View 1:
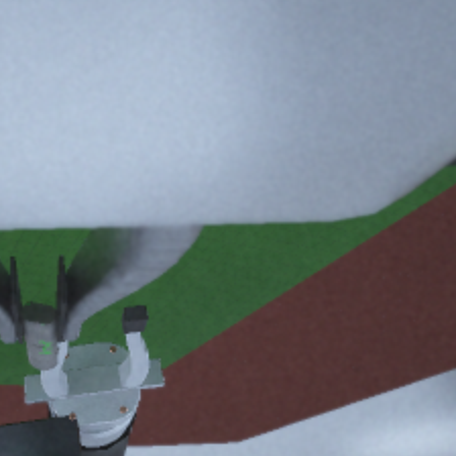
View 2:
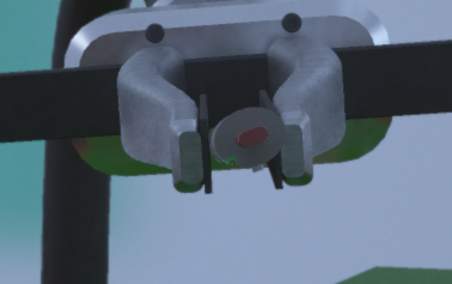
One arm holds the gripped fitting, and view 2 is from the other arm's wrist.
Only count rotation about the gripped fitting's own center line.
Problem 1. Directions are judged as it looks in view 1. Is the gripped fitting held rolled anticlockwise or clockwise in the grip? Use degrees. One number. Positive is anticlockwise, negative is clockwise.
-15.8
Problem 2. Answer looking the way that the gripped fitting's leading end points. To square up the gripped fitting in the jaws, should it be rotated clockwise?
no
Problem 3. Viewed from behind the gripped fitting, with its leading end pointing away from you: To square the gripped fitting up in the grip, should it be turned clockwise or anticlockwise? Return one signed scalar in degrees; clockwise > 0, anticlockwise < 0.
-15.8
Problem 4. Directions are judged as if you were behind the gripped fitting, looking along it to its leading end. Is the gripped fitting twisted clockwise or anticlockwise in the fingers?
clockwise
